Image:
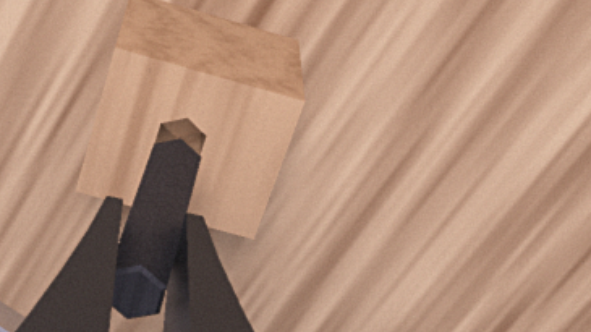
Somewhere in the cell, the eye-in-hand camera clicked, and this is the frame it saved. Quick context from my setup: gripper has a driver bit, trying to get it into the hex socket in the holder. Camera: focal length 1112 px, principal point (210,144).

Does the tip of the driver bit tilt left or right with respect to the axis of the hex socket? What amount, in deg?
right, 5°

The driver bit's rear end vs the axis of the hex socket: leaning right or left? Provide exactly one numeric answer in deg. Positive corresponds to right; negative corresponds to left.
-5

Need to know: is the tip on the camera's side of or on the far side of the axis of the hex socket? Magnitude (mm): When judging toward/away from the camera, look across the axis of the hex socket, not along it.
camera's side, 7.3 mm
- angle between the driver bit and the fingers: 7°
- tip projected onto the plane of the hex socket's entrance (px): (182,103)
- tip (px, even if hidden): (175,160)
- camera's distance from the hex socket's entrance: 19.4 cm
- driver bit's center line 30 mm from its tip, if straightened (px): (161,269)
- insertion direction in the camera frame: [0.03, -0.46, 0.89]
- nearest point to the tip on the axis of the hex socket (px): (172,201)
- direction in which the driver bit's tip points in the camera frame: [0.12, -0.46, 0.88]
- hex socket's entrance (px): (179,141)
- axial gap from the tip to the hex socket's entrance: 20.8 mm
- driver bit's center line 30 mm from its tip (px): (141,269)
